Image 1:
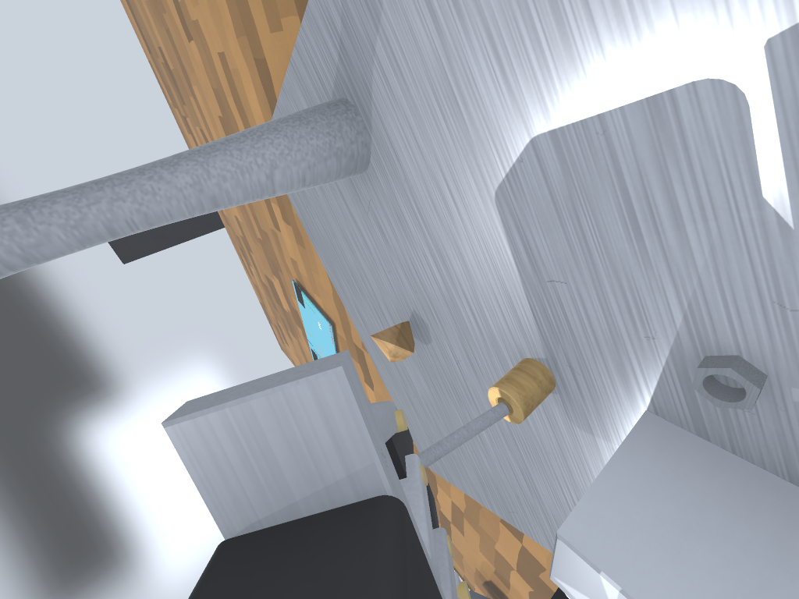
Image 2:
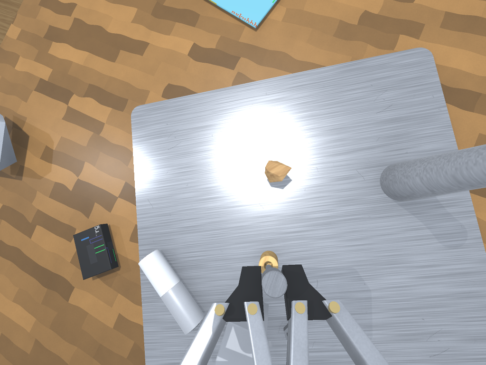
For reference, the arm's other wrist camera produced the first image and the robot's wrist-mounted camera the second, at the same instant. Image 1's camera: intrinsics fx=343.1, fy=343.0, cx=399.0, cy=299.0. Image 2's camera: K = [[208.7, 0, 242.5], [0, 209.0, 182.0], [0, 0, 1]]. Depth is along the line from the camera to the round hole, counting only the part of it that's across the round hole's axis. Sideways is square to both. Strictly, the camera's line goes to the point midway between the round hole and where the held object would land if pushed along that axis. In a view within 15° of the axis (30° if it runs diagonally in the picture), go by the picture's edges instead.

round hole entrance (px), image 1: (504, 406)
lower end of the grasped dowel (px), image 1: (505, 407)
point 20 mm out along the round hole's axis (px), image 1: (462, 446)
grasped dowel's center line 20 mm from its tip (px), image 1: (455, 439)
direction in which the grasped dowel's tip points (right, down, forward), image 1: [0.86, -0.37, 0.34]
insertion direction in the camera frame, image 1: [0.77, -0.46, 0.45]
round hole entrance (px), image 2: (268, 266)
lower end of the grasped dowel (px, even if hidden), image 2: (268, 267)
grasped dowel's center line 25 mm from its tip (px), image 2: (270, 273)
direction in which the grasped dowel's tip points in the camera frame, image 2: [0.07, 0.26, 0.96]
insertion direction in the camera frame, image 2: [0.15, 0.11, 0.98]
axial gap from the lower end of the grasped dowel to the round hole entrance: 0.4 mm
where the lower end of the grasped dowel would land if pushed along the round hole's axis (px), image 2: (268, 267)
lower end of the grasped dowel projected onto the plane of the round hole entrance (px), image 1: (506, 406)

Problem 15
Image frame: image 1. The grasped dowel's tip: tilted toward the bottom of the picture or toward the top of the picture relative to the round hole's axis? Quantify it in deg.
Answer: 9 degrees down

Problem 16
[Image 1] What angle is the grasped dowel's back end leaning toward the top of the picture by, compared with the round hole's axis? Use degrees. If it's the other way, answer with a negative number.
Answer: 9
